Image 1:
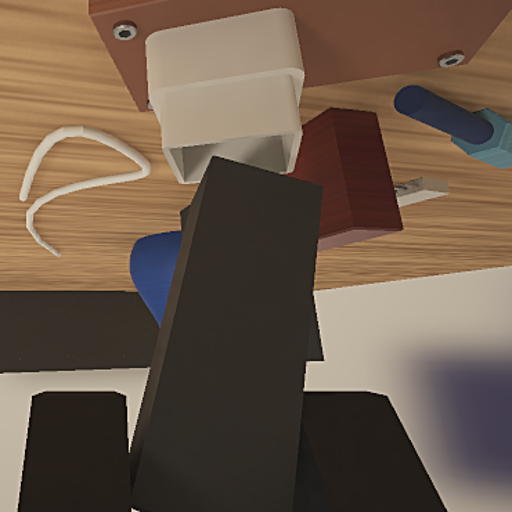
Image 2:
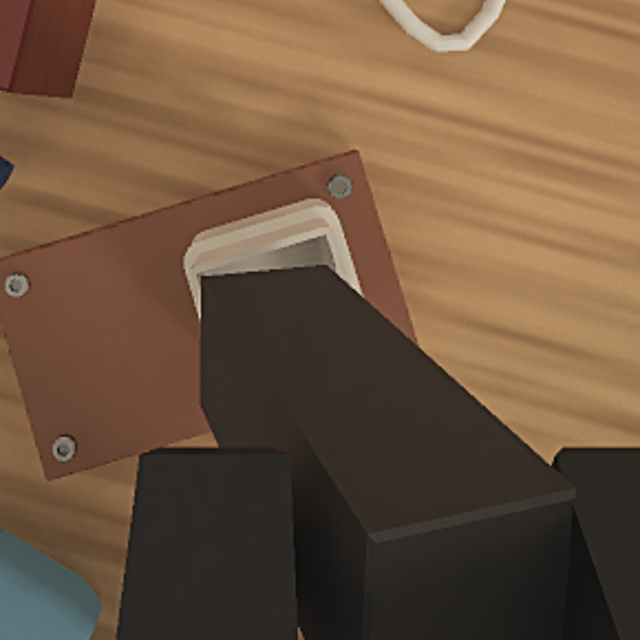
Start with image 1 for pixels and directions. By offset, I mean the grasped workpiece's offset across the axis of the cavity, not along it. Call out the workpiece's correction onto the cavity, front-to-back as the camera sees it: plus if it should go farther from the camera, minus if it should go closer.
-1.0 mm
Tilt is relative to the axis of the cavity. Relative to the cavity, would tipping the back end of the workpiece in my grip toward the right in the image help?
Yes
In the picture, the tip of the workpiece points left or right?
right
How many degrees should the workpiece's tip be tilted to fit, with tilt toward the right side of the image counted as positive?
-15°
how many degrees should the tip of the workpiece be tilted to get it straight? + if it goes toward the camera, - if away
+15°
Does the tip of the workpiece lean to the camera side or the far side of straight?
It leans to the far side, by 15°.
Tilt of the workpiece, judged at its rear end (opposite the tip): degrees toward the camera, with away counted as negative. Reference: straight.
15°
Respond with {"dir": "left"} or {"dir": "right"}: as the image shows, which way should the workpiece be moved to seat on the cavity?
{"dir": "left"}
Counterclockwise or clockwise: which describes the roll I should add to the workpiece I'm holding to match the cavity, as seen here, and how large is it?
Counterclockwise, 17°.
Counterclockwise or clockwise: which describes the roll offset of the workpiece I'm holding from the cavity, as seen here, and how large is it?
Clockwise, 17°.
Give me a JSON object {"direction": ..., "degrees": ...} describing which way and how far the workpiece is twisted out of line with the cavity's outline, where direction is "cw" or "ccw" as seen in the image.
{"direction": "cw", "degrees": 17}
